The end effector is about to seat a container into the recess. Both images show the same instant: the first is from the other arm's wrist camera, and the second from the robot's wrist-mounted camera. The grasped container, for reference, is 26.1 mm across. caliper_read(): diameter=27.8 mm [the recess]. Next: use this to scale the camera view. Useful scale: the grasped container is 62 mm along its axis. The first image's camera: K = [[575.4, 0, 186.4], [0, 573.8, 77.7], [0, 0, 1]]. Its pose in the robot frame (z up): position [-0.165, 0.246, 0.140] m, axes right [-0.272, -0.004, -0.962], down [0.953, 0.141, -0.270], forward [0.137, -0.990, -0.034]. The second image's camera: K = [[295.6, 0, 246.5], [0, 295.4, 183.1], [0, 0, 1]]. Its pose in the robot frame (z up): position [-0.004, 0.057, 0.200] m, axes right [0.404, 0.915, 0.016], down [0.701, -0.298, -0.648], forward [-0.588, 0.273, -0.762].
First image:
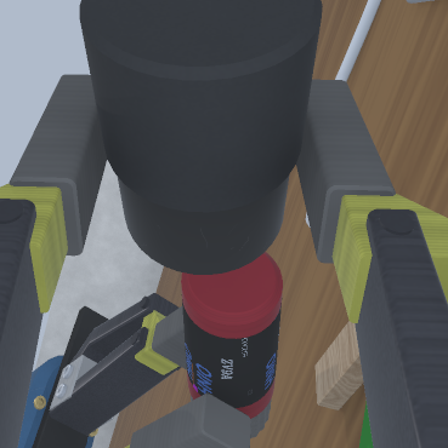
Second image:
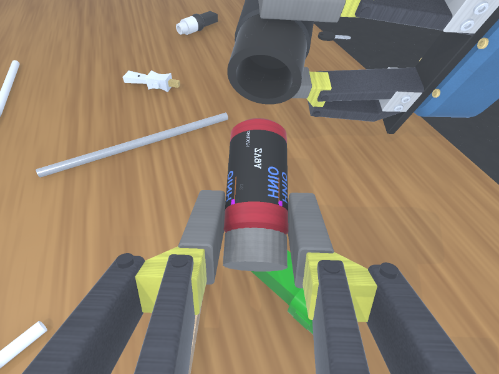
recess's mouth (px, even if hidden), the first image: (203, 201)
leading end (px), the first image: (231, 274)
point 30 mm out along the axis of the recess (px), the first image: (204, 269)
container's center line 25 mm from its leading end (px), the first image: (231, 332)
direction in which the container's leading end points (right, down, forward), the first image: [-0.04, -0.84, -0.54]
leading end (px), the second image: (258, 132)
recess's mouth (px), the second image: (263, 78)
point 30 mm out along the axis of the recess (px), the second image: (252, 128)
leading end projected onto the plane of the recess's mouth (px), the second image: (268, 89)
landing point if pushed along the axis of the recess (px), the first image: (234, 213)

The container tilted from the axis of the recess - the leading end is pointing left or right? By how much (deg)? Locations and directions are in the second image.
9 degrees left

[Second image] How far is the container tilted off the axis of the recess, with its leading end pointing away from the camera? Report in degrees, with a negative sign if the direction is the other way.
-1

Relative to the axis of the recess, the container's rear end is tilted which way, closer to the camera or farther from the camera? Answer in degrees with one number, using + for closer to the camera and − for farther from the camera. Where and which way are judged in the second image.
-1

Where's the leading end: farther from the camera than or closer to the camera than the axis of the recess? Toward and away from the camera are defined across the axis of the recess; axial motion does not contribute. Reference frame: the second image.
farther

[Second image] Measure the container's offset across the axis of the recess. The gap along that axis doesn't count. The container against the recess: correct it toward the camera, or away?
toward the camera
